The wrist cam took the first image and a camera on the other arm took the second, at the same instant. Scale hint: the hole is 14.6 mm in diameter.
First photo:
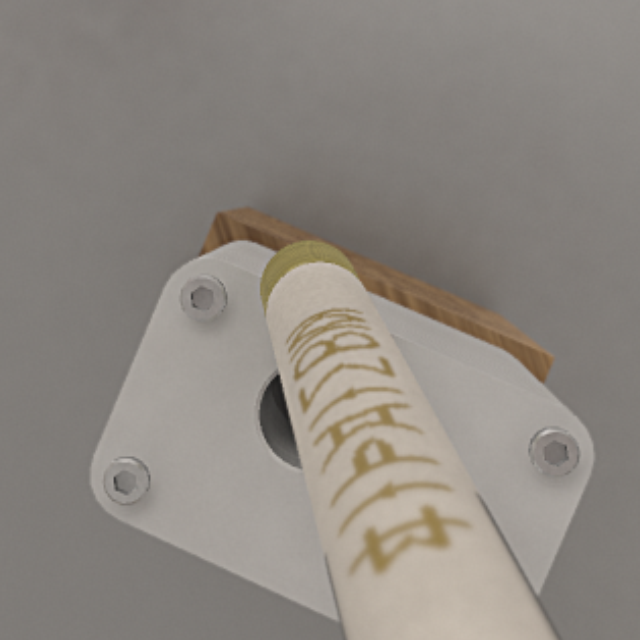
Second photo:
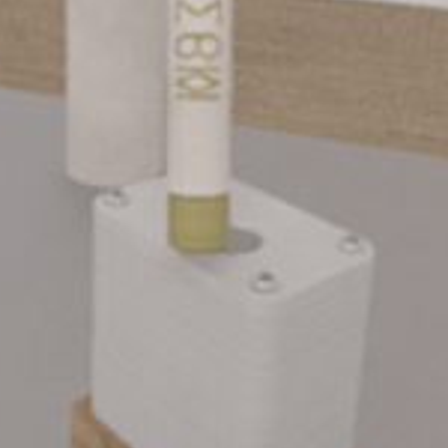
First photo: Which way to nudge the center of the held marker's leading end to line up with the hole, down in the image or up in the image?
Down
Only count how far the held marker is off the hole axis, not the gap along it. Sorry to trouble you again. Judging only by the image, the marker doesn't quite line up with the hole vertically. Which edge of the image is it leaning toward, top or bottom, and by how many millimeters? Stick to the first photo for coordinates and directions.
Top, 17.7 mm
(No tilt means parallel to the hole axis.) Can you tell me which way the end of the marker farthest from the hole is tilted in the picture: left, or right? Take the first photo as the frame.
Right
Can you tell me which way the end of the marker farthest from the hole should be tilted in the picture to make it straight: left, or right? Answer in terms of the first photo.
Left
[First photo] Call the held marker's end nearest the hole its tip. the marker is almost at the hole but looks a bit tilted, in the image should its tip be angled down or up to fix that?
its tip should be angled down.
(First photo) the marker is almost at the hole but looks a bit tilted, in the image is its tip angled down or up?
its tip is angled up.
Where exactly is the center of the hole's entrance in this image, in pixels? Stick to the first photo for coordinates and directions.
(313, 416)
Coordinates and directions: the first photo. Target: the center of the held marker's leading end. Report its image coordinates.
(307, 285)
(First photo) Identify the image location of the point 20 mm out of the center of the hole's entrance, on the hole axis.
(309, 449)
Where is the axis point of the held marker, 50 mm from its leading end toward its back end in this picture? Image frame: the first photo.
(370, 445)
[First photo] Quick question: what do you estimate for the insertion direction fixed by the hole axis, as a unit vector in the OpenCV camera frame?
[0.11, 0.02, 0.99]
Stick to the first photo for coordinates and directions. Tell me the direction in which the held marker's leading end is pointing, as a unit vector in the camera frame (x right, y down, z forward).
[-0.03, -0.18, 0.98]
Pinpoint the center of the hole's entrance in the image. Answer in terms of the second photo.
(229, 237)
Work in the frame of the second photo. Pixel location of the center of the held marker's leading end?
(197, 247)
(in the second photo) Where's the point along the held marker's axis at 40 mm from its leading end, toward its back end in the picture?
(199, 46)
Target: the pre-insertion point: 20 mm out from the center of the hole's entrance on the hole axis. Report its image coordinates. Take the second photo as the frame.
(234, 152)
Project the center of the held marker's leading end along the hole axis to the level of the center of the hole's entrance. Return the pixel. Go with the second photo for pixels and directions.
(196, 273)
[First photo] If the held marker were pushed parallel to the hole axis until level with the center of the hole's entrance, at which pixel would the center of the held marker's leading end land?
(308, 282)
